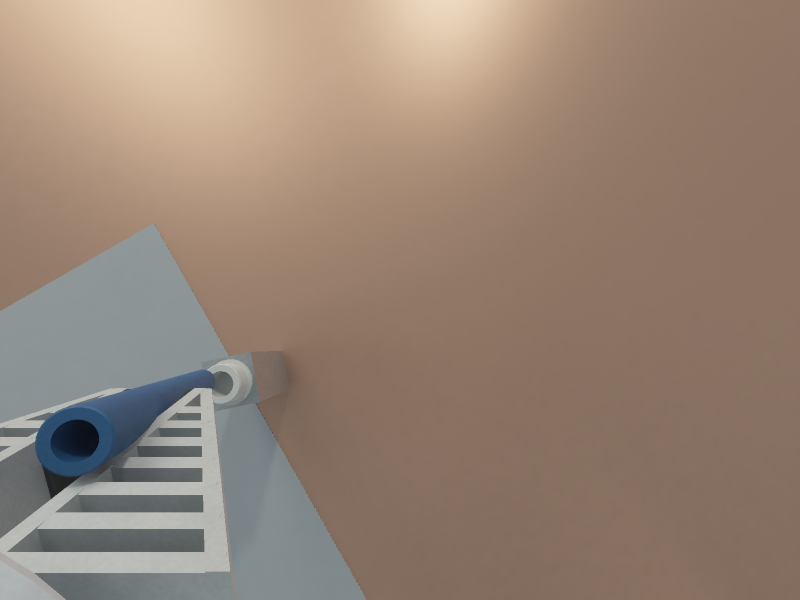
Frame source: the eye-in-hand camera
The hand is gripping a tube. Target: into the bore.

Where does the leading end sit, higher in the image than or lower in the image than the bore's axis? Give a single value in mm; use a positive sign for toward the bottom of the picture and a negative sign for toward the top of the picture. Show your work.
Leading end at (202, 382), bore at (220, 384)
Gap along the axis ≈ 13.9 mm
Pushed straight in, it lands at (214, 379)
Its miss has a component of 5.5 px toward the top of the picture
Scale that way ≈ 1.99 px/mm
Offset = 5.5 / 1.99 = 2.8 mm
=> -2.8
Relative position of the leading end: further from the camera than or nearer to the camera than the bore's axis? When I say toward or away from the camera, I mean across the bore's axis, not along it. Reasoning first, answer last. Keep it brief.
Leading end at (202, 382), bore at (220, 384)
Gap along the axis ≈ 13.9 mm
Pushed straight in, it lands at (214, 379)
Its miss has a component of 5.4 px further from the camera
Scale that way ≈ 1.99 px/mm
Offset = 5.4 / 1.99 = 2.7 mm
=> Further
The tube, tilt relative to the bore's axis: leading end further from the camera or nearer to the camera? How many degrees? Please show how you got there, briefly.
If it were straight, the tube would be seen about 24° from end-on
It's seen about 9° from end-on
Its tail end leans 24 - 9 = 15° nearer to the camera, so its leading end points further from the camera
=> 15 degrees further
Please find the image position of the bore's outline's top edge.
(218, 371)
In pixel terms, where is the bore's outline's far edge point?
(207, 386)
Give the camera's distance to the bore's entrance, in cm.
23.5 cm
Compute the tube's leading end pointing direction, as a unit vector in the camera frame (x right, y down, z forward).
[-0.26, 0.10, 0.96]
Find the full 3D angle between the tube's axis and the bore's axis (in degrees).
15
